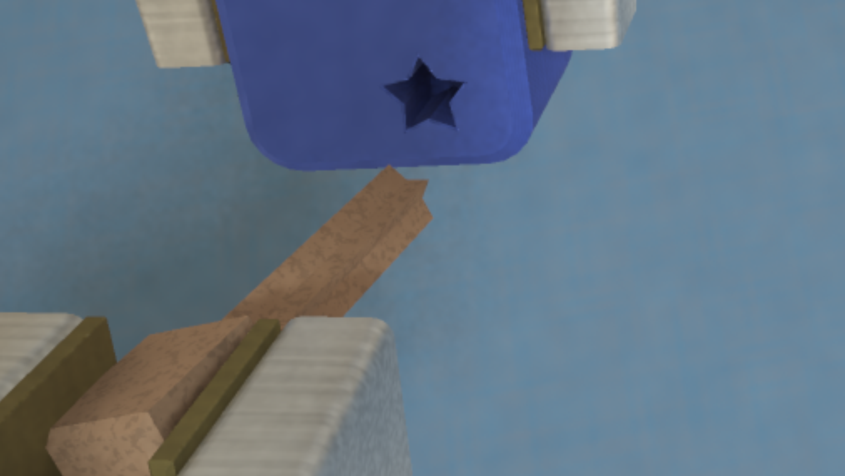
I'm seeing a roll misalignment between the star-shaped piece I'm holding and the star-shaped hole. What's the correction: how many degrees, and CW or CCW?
14.3° CW

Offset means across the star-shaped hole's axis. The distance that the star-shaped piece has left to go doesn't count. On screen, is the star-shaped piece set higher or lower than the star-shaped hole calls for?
lower

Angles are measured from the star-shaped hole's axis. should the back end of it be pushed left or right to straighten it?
right

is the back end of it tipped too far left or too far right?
left
